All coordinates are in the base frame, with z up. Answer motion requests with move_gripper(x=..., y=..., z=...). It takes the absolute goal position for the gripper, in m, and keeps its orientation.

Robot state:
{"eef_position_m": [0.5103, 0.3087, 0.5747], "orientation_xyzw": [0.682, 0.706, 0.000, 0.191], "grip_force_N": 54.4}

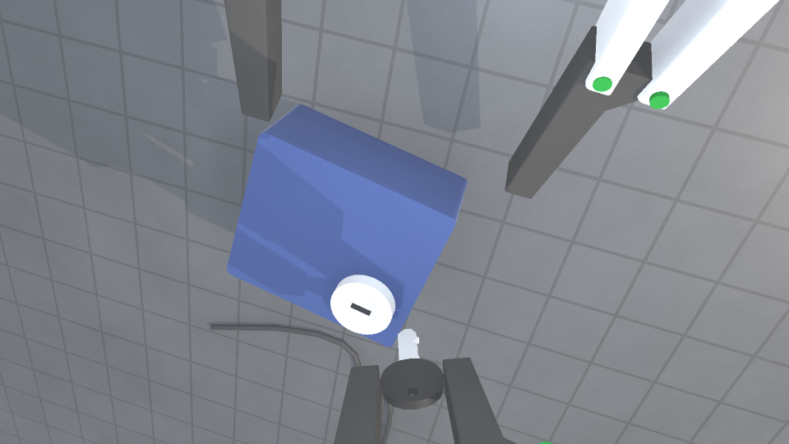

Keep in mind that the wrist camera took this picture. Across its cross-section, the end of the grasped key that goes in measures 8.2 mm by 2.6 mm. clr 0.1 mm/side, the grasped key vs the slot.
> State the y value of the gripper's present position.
0.3087 m
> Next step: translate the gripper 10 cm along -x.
move_gripper(x=0.4103, y=0.3087, z=0.5747)
